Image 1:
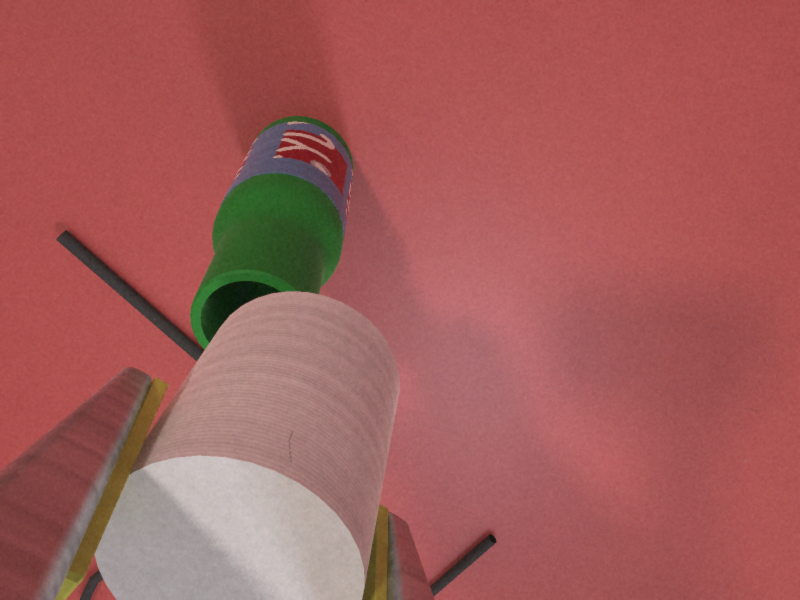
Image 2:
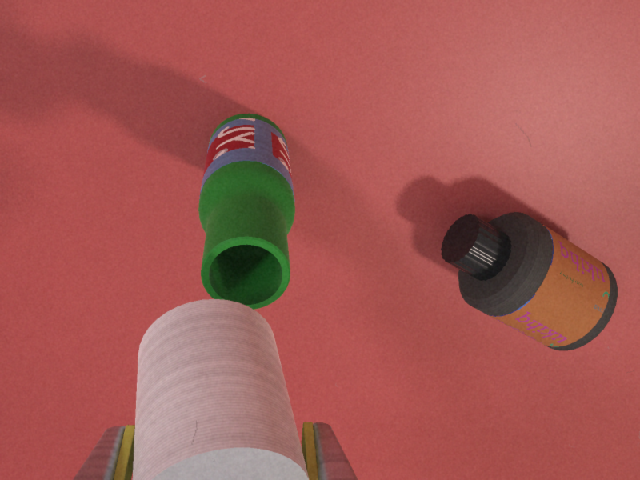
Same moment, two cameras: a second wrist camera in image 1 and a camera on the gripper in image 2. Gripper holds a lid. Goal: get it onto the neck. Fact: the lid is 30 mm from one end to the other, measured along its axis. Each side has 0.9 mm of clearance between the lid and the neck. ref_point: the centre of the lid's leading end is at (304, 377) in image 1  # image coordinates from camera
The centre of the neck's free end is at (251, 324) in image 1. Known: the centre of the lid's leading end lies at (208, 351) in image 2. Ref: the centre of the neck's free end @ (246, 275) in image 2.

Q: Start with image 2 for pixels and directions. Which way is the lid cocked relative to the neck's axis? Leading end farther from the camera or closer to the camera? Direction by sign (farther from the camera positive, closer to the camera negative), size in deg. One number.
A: 0
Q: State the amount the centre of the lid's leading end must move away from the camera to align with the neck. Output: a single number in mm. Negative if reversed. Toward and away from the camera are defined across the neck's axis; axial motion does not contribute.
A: -6.8
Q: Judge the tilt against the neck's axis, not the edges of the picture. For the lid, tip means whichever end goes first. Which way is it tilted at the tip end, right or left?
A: left
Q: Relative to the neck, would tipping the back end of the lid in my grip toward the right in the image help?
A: No
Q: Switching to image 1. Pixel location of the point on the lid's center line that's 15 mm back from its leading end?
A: (272, 456)
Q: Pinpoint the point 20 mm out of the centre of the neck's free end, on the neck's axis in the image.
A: (220, 421)
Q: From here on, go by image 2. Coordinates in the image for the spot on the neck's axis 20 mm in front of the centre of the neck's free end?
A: (244, 348)
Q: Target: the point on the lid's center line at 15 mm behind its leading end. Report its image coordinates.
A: (215, 420)
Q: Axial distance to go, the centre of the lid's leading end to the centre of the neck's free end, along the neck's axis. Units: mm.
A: 13.6 mm
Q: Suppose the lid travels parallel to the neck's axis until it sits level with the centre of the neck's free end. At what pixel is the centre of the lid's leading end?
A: (213, 303)
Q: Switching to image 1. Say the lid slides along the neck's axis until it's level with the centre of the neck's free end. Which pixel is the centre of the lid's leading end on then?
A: (315, 316)
